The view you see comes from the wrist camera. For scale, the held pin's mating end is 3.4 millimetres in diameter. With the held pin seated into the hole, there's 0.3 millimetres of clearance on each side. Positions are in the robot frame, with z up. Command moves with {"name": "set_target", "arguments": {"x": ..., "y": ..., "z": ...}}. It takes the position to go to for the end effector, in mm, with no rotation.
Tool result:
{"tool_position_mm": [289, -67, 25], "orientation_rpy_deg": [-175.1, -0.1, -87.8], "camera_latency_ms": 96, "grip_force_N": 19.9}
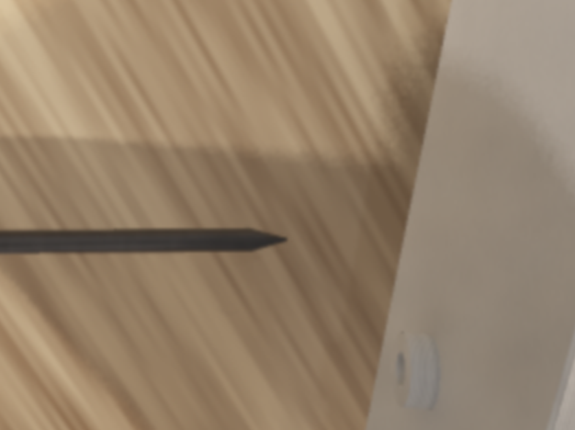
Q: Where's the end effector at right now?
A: [289, -67, 25]
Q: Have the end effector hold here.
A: {"name": "set_target", "arguments": {"x": 289, "y": -67, "z": 25}}
